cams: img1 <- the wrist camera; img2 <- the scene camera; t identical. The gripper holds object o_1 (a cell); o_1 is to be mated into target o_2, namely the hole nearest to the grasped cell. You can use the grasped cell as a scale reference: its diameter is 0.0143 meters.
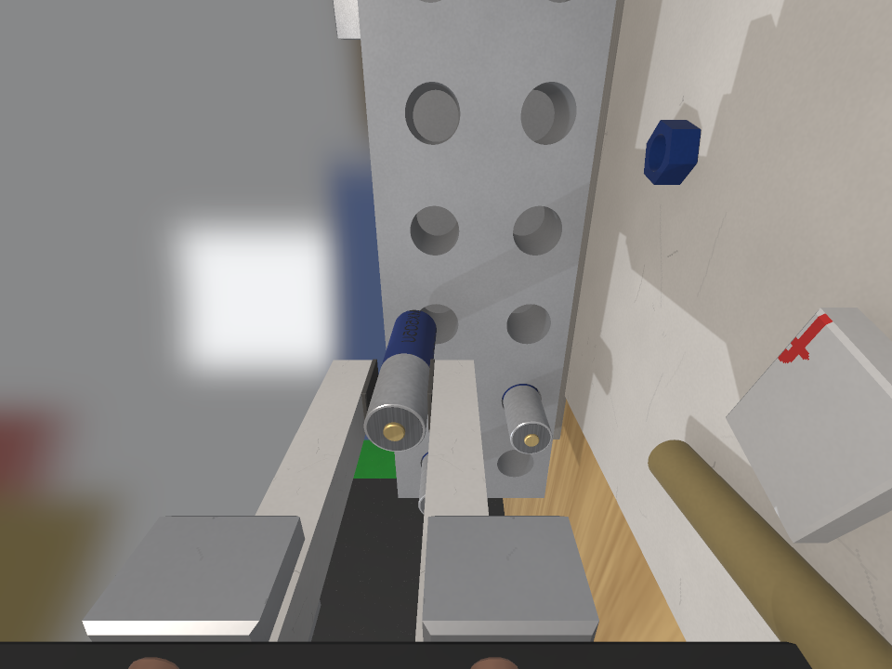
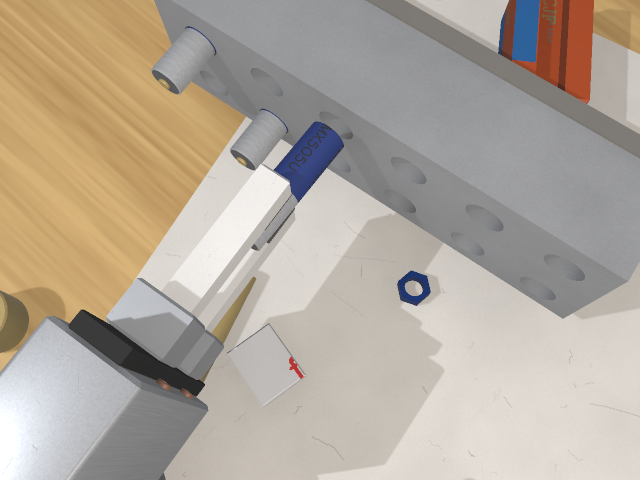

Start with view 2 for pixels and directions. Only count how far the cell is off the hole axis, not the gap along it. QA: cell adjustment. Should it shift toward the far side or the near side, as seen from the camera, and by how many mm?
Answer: Far side, 7.0 mm
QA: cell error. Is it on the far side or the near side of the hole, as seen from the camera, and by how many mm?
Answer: Near side, 7.0 mm
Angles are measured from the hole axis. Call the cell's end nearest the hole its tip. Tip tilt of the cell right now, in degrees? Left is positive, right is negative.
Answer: -2°
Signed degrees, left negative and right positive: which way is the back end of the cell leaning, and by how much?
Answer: -2°
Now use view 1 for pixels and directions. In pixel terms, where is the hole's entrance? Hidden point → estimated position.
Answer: (436, 324)
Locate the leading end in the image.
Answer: (415, 328)
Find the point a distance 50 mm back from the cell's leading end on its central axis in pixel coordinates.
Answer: (394, 429)
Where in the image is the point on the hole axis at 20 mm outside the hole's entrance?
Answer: (434, 351)
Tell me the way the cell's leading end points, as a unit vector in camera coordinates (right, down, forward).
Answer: [0.02, -0.49, 0.87]
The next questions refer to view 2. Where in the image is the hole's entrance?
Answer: (335, 125)
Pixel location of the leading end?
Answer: (328, 134)
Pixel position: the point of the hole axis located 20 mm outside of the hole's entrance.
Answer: (305, 165)
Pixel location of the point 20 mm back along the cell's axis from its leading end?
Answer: (295, 175)
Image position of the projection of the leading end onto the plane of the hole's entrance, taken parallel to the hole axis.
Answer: (340, 119)
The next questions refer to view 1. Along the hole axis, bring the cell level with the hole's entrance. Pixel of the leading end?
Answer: (417, 319)
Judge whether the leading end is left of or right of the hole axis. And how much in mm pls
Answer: Left, 7.0 mm
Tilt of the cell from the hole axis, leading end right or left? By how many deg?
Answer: Right, 1°
